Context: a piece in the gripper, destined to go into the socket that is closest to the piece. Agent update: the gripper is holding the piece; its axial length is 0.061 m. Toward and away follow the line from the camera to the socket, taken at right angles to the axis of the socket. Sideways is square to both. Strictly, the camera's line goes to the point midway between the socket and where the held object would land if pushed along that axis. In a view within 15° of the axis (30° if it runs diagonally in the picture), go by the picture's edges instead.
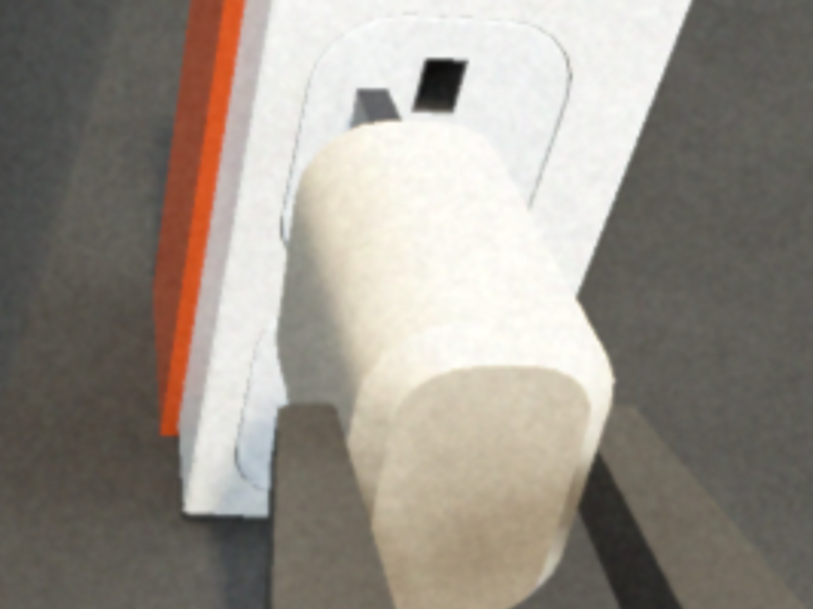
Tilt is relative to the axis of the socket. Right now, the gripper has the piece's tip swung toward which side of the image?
Left

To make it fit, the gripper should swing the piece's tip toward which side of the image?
Right

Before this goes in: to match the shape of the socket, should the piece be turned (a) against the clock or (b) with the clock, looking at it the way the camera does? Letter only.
b

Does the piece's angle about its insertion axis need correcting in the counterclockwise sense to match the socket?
No.

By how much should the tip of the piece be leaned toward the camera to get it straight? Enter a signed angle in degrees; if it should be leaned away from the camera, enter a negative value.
3.9°

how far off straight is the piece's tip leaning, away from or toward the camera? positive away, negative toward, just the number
+3.9°

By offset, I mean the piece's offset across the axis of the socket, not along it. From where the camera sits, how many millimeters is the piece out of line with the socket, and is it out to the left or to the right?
8.6 mm, to the left
